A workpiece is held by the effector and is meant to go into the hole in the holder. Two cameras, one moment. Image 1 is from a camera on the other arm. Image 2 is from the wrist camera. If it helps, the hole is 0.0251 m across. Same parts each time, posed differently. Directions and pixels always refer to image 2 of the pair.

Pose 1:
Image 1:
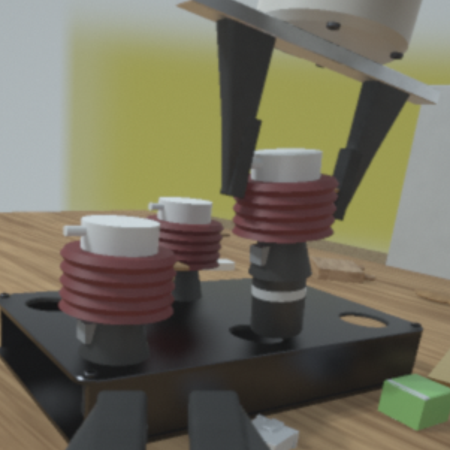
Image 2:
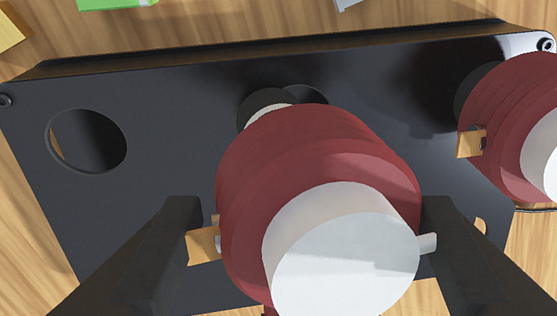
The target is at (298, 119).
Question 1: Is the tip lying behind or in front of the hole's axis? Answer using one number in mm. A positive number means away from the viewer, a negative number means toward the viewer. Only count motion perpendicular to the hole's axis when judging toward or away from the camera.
-3
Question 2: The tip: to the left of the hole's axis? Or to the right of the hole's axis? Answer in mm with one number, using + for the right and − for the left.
-10
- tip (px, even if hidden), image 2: (270, 120)
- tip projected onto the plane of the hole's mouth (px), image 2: (269, 118)
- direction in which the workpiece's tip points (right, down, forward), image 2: [-0.27, -0.47, 0.84]

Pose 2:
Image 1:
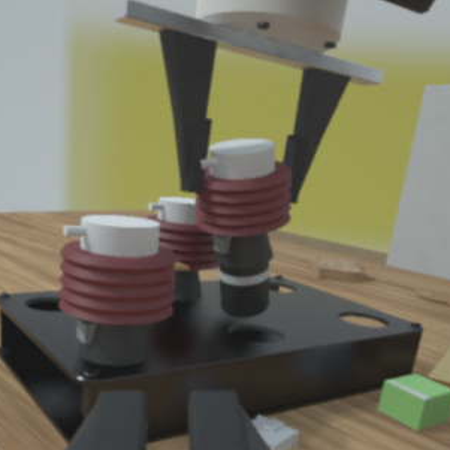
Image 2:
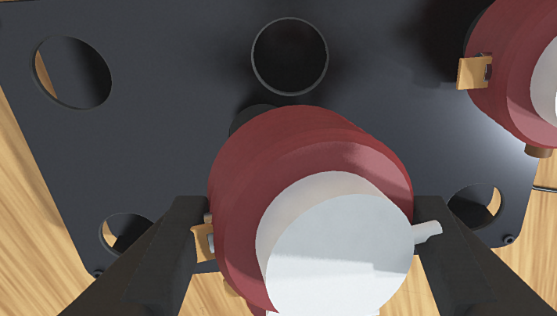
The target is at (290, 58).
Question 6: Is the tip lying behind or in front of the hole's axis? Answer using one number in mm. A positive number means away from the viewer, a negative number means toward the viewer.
27
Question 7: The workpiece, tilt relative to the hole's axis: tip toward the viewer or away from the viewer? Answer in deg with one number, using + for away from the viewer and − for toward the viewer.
7
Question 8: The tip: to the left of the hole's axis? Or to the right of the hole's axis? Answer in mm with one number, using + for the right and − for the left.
-8
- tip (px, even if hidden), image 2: (261, 136)
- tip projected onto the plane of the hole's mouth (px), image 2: (262, 131)
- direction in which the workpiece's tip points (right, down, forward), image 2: [-0.30, -0.37, 0.88]

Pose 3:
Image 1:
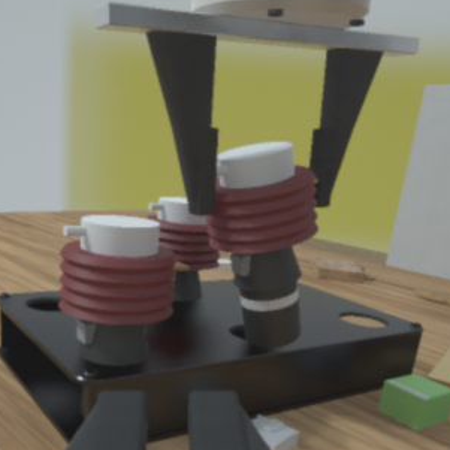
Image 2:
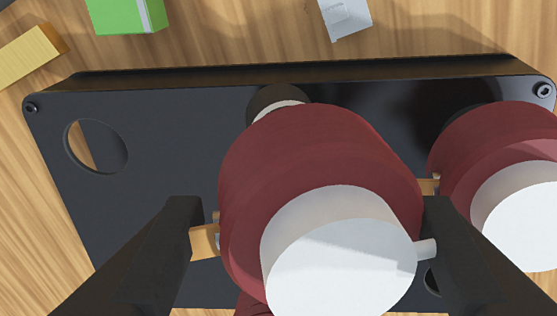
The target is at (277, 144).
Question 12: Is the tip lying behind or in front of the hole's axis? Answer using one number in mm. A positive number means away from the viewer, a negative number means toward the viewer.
-13
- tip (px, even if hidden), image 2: (279, 115)
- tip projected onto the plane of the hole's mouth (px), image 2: (280, 111)
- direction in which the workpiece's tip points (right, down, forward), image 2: [-0.21, -0.50, 0.84]

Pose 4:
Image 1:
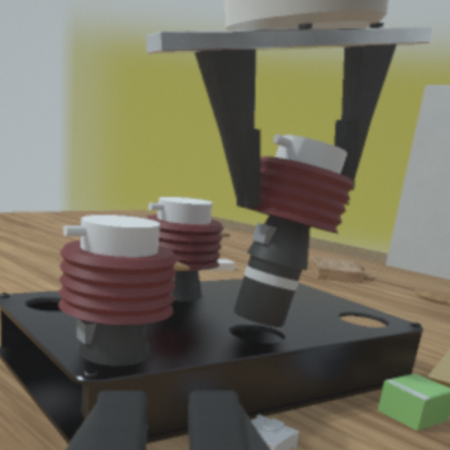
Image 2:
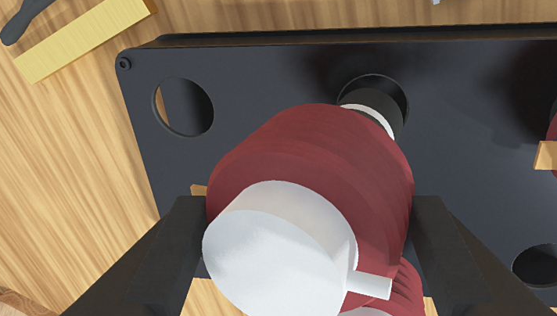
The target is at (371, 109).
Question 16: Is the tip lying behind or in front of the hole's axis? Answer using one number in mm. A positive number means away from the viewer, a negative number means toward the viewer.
2
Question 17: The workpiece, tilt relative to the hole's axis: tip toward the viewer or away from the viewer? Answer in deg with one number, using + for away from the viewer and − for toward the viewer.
1
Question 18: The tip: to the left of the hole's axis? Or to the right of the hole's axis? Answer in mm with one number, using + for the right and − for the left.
-1
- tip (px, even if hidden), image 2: (368, 120)
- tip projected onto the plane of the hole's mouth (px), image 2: (368, 114)
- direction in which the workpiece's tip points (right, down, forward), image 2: [0.36, -0.46, 0.81]
